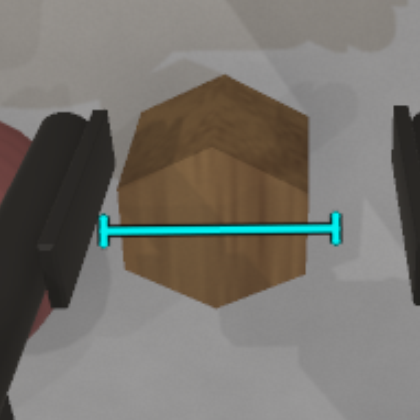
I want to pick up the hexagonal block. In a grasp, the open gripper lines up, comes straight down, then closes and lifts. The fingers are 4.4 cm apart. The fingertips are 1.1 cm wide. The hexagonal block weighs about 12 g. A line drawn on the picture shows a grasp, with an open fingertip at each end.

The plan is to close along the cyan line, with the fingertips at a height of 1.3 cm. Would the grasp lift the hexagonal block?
Yes
